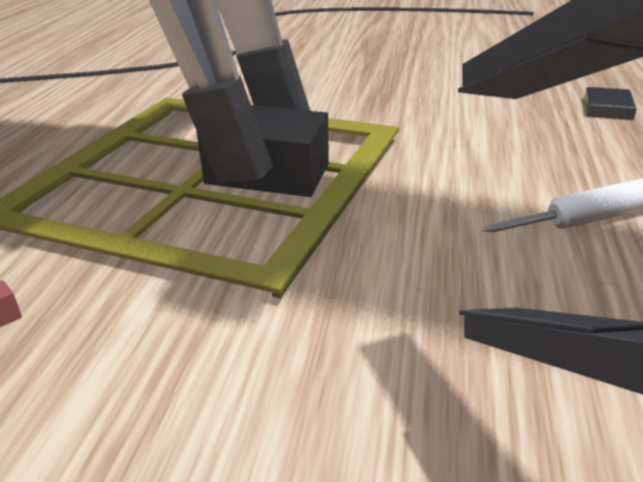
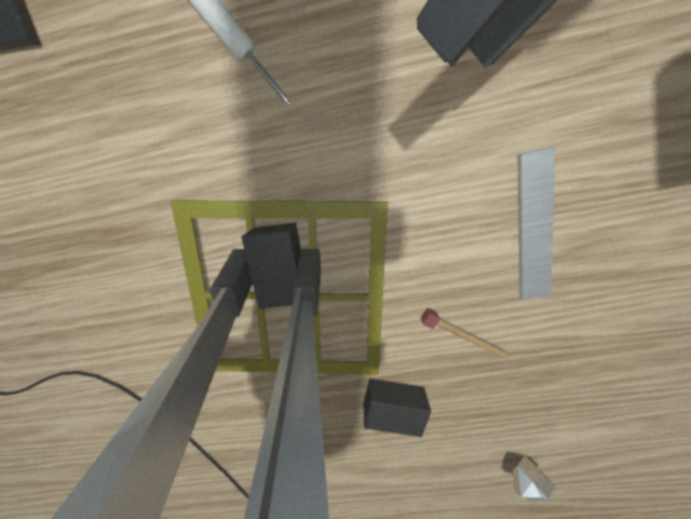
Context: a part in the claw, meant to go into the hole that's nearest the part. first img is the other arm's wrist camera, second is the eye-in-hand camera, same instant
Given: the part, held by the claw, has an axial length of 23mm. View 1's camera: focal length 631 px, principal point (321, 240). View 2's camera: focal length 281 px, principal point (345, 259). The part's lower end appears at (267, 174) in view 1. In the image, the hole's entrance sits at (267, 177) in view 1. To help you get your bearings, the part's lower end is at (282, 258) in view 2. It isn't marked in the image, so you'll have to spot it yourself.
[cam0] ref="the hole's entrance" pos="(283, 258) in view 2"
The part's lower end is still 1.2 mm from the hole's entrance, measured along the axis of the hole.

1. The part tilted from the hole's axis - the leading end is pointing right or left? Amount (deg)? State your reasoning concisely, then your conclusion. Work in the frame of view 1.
Leading end at (267, 174)
20 mm back along its center line: (264, 128)
If it were straight, that would be at (263, 127)
The difference has a component of 0.3 px right
At about 2.64 px/mm, that's 0.3 / 2.64 = 0.1 mm
Its back end leans asin(0.1 / 20) = 0° that way
=> 0°
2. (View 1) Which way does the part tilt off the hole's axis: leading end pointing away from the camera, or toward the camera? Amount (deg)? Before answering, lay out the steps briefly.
Leading end at (267, 174)
20 mm back along its center line: (264, 128)
If it were straight, that would be at (263, 127)
The difference has a component of 1.0 px toward the camera
At about 1.04 px/mm, that's 1.0 / 1.04 = 1.0 mm
Its back end leans asin(1.0 / 20) = 3° that way, so its leading end points away from the camera
=> away, 3°
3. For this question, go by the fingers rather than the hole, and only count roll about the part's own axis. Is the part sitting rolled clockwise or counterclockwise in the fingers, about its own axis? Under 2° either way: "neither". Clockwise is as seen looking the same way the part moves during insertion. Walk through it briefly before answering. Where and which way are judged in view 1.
Across its leading end, its midline runs from (218, 168) to (319, 180)
Square in the fingers, that would run from (220, 165) to (317, 184)
So it's rolled about 7° counterclockwise
=> counterclockwise
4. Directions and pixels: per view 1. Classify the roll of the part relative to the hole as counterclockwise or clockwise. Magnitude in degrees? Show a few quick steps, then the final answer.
Across its leading end, its midline runs from (218, 168) to (319, 180)
Matched to the hole, that would run from (220, 165) to (317, 184)
So it's rolled about 7° counterclockwise
=> counterclockwise, 7°
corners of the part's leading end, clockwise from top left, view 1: (229, 154), (327, 165), (310, 197), (205, 184)
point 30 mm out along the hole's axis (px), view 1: (261, 106)
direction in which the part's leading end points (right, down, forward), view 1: [0.02, 0.81, 0.59]
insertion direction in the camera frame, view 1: [0.03, 0.84, 0.55]
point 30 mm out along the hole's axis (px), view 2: (269, 277)
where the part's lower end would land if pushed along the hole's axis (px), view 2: (282, 257)
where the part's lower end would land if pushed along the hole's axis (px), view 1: (268, 177)
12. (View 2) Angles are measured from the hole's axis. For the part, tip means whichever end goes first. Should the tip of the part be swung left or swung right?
It should be swung right.
